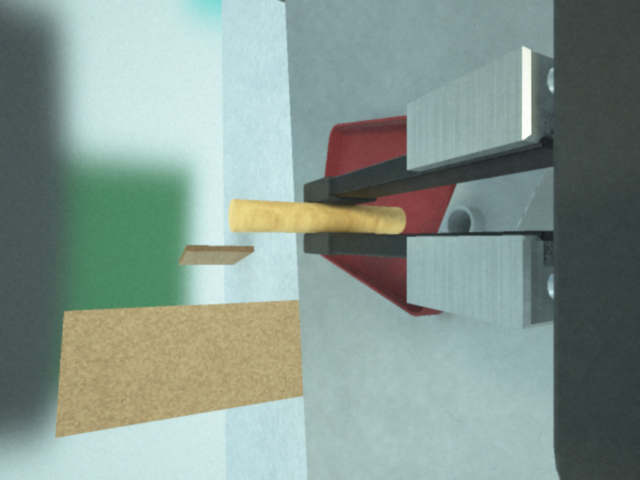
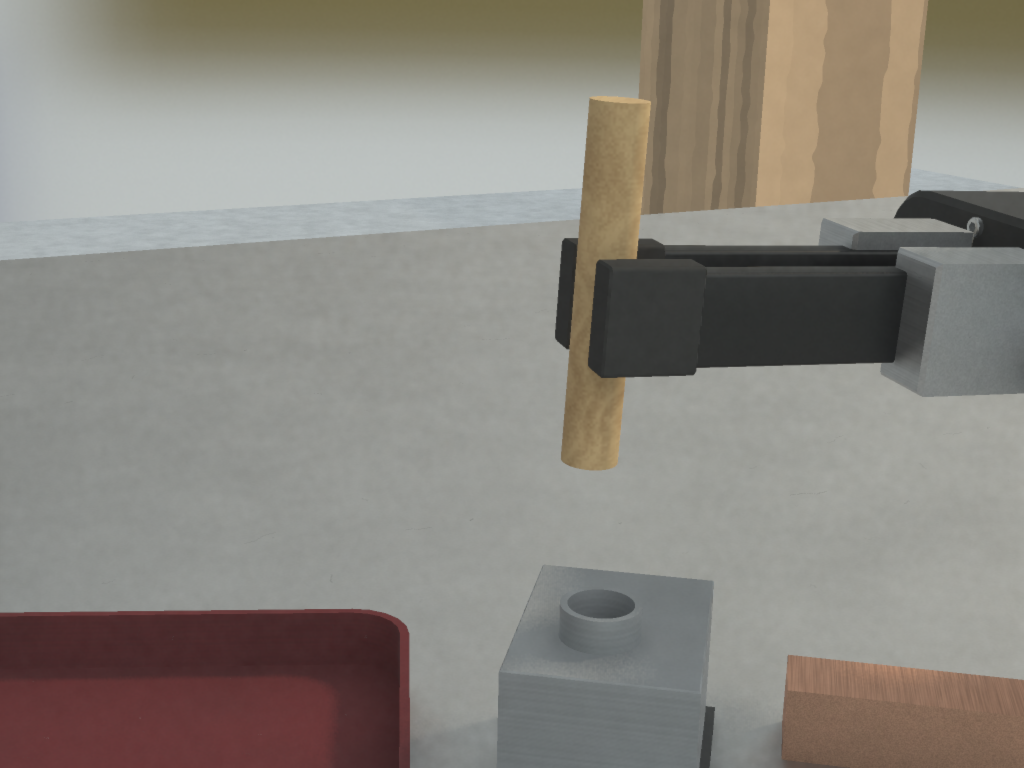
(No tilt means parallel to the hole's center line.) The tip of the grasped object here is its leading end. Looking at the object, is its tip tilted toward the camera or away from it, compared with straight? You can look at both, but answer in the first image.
away
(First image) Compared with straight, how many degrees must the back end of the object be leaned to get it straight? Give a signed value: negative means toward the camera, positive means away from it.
+2°
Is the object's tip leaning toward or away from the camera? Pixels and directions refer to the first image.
It's leaning away from the camera.
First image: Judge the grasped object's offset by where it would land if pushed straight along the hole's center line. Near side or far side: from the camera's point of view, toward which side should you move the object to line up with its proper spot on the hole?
Near side
